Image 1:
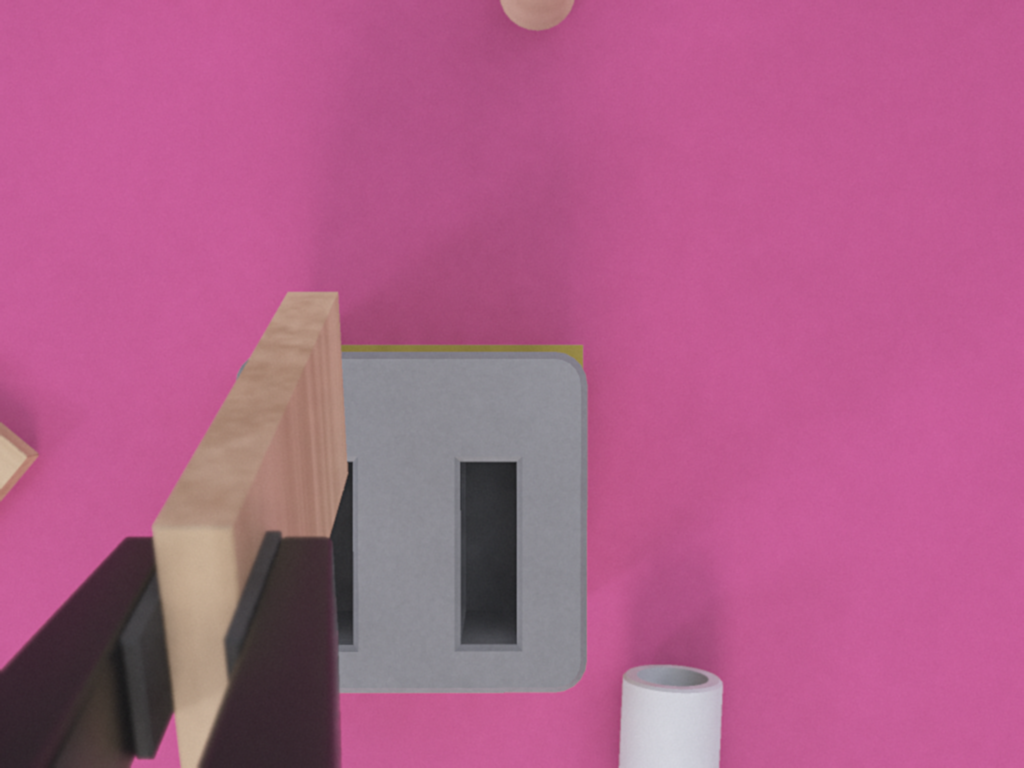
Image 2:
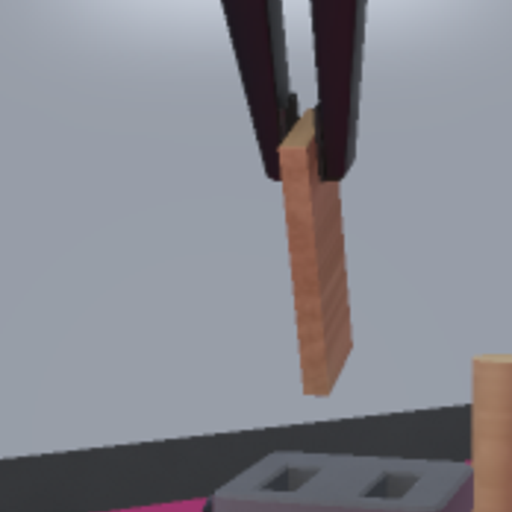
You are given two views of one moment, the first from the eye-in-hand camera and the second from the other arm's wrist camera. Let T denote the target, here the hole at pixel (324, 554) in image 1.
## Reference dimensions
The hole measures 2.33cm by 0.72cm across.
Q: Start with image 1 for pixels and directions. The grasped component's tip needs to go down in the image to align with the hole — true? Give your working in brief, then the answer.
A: Tip at (318, 384), hole at (324, 554)
Gap along the axis ≈ 18.4 mm
Pushed straight in, it lands at (341, 381)
Its miss has a component of 173.2 px up in the image
Scale that way ≈ 7.92 px/mm
Offset = 173.2 / 7.92 = 21.9 mm
=> yes

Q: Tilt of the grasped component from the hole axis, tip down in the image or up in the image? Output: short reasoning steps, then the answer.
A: Tip at (318, 384)
50 mm back along its center line: (218, 634)
If it were straight, that would be at (209, 401)
The difference has a component of 238.0 px down in the image
At about 13.95 px/mm, that's 238.0 / 13.95 = 17.1 mm
Its back end leans asin(17.1 / 50) = 20° that way, so its tip points up in the image
=> up
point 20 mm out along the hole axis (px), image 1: (296, 583)
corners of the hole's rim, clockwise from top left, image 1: (295, 462), (352, 462), (352, 646), (295, 646)
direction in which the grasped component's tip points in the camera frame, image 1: [0.00, -0.36, 0.93]
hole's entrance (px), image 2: (289, 477)
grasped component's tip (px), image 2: (328, 371)
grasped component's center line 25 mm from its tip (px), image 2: (318, 262)
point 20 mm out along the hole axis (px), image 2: (290, 378)
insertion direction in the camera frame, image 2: [0.00, 0.98, 0.19]
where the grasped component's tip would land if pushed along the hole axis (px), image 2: (328, 456)
